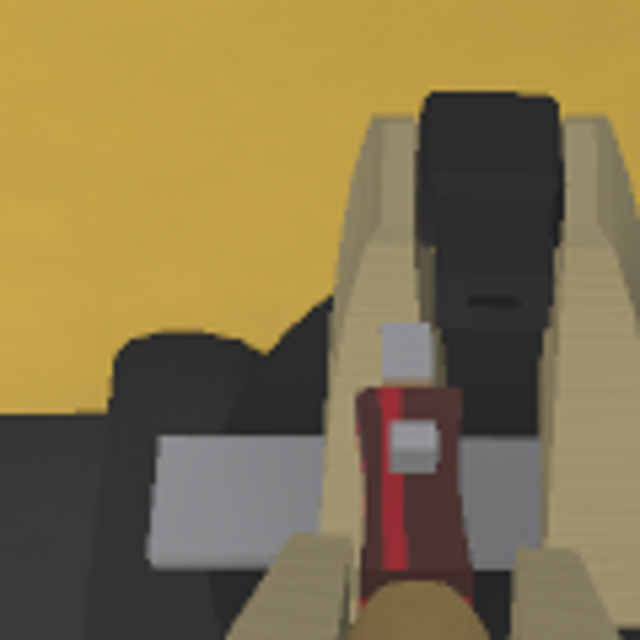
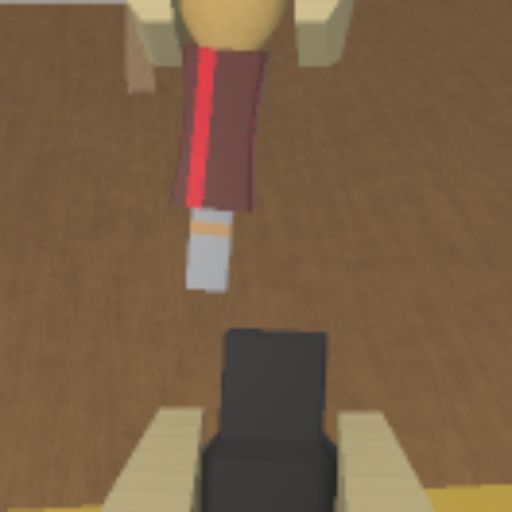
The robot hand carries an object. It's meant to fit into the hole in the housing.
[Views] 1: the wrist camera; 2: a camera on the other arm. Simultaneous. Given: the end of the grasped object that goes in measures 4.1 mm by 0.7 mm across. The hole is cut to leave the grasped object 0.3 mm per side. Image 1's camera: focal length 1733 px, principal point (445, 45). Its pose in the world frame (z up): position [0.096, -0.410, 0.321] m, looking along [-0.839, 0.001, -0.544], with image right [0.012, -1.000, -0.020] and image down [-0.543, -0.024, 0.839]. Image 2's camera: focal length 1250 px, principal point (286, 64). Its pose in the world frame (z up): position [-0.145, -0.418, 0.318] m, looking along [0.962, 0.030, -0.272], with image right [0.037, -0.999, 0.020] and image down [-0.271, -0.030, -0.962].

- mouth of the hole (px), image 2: (277, 334)
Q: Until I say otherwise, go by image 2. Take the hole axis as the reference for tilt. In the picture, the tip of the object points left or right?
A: left
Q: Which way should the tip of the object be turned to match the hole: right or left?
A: Right
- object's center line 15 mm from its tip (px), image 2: (219, 136)
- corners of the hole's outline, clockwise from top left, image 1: (466, 295), (522, 297), (521, 308), (465, 307)
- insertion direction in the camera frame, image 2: [-0.05, 1.00, -0.09]
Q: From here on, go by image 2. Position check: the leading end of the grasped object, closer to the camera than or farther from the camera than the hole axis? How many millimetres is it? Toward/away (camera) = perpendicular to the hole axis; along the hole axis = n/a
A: 1.4 mm farther
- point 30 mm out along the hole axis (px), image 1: (503, 611)
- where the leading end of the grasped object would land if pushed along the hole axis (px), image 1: (406, 292)
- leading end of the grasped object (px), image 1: (405, 326)
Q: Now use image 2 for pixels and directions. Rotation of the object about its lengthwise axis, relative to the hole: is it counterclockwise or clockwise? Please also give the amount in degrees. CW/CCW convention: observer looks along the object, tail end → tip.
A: Hard to tell from this view: somewhere between 6° clockwise and 29° counterclockwise. A closer look or another angle would help.
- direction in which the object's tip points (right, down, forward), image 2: [-0.09, 1.00, 0.03]
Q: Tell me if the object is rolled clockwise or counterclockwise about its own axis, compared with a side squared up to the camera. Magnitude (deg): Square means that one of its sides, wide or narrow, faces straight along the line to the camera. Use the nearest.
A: Hard to tell from this view: somewhere between 14° clockwise and 30° counterclockwise. A closer look or another angle would help.
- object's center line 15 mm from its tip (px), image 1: (411, 487)
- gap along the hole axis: 3.8 mm
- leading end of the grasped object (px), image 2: (205, 289)
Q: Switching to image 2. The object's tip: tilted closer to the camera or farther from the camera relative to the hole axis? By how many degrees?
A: 7° farther
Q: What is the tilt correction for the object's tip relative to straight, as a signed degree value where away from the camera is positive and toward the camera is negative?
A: -7°
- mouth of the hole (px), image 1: (493, 302)
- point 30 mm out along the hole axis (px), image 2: (291, 25)
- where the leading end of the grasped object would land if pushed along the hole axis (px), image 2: (203, 329)
